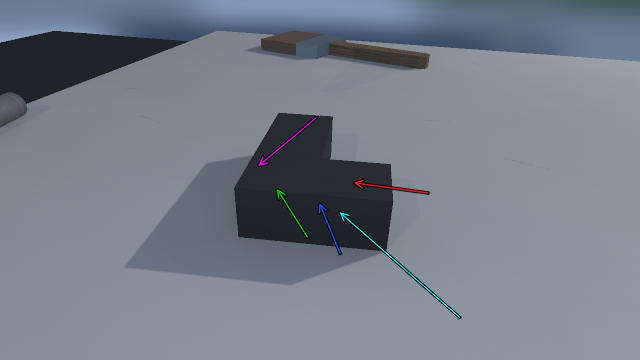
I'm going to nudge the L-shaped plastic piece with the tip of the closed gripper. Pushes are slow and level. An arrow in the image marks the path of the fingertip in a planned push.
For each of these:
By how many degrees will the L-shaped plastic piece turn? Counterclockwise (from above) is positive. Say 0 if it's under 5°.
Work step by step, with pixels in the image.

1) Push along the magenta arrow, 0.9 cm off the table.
Center of mass: [306, 176]
Path: [316, 118] to [259, 165]
Looking along the push, its line passes 2.7 cm right of the center of mass.
Pushing on the right turns it counterclockwise.
Answer: 24
